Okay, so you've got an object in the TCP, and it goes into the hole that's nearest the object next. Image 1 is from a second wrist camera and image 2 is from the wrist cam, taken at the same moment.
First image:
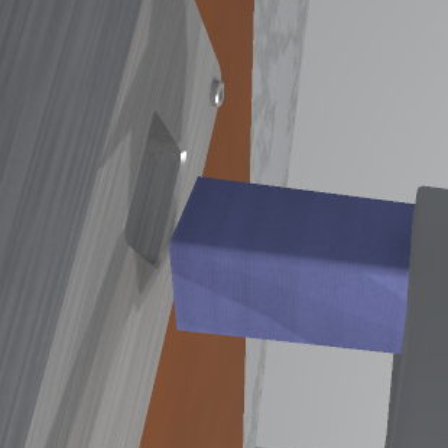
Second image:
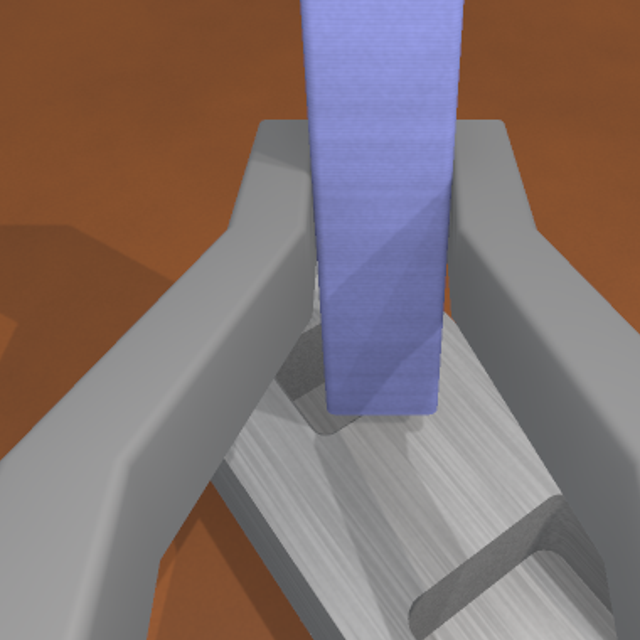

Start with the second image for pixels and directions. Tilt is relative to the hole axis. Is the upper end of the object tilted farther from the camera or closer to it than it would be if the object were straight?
farther

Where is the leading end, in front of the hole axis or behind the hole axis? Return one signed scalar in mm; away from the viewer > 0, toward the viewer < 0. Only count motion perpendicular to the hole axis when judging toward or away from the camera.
-4.5

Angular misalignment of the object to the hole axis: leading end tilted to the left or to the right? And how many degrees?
1° right

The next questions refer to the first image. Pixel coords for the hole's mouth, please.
(158, 191)

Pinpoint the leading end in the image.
(188, 252)

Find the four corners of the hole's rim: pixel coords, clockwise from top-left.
(156, 105), (186, 154), (159, 267), (124, 236)

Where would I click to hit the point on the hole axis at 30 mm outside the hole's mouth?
(347, 224)

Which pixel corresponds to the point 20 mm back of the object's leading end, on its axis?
(314, 267)

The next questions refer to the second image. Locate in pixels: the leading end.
(381, 369)

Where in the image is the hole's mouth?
(338, 366)

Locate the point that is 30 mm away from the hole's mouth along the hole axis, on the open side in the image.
(335, 257)

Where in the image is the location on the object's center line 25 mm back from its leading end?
(381, 269)

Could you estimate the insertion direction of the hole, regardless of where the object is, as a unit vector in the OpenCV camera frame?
[-0.02, 0.72, 0.69]

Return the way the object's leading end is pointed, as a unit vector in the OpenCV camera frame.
[0.00, 0.76, 0.66]

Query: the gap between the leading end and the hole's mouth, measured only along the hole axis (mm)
5.7

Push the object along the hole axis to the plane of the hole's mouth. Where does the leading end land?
(381, 387)

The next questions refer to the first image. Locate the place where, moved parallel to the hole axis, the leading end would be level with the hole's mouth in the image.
(152, 246)

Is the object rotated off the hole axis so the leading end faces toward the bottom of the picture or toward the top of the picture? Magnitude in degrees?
3° down
